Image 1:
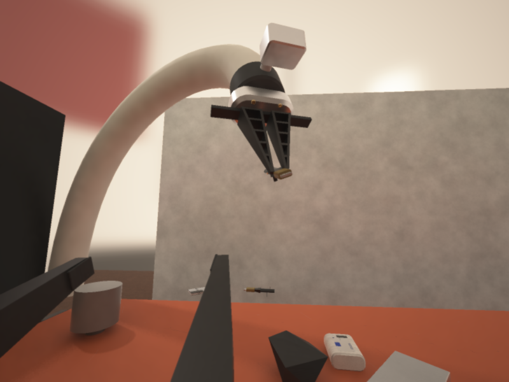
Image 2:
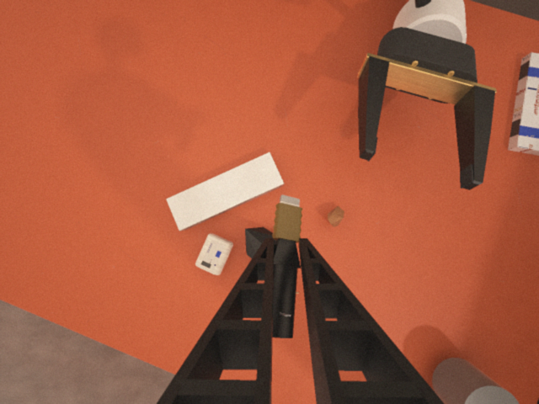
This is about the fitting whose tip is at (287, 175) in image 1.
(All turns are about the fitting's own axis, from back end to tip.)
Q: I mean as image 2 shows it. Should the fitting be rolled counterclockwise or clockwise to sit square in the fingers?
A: counterclockwise

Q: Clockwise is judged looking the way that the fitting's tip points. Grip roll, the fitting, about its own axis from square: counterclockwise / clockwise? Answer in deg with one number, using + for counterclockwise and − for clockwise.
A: -21

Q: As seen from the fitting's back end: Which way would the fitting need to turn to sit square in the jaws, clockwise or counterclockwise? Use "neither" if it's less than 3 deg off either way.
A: counterclockwise
